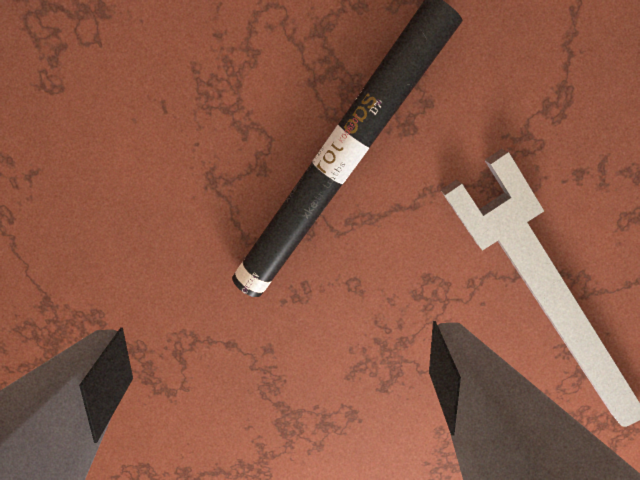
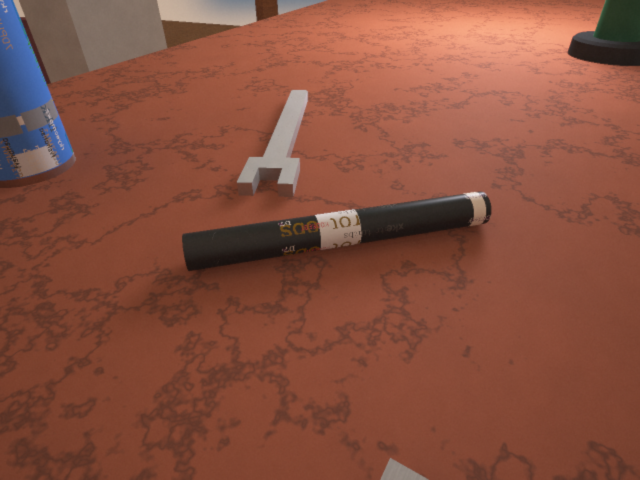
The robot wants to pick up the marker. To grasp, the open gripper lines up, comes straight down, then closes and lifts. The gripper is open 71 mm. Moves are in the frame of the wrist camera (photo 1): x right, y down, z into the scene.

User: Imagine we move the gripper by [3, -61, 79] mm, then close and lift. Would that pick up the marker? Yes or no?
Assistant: No
